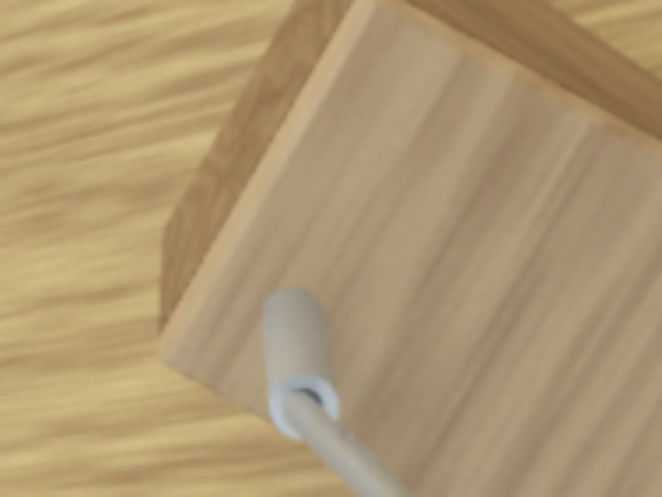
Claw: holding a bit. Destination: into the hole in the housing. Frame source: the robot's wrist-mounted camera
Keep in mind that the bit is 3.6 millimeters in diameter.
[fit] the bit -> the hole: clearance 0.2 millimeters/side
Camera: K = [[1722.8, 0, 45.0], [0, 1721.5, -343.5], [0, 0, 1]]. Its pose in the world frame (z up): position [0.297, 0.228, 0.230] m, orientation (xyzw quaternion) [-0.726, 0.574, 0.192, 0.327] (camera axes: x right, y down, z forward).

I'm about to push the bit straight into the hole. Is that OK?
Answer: Not yet. Tilt the bit's tail end 18° left and 8° away from the camera, pivoting on its leading end. Move the bit 0.7 mm right. Then slide it straight in.

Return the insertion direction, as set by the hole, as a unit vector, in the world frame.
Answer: [0.20, 0.64, -0.74]

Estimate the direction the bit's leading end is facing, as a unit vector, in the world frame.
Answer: [-0.04, 0.81, -0.58]
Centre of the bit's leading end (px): (296,408)
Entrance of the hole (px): (304,406)
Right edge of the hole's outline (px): (323,405)
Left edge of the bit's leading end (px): (280,411)
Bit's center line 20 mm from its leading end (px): (374,484)
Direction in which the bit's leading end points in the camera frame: [-0.20, 0.09, 0.98]

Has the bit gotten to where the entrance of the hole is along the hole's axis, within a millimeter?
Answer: Yes
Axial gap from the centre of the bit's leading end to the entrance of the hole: 0.6 mm
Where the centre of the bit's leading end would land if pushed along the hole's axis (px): (296,404)
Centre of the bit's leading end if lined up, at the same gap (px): (304,410)
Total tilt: 19°
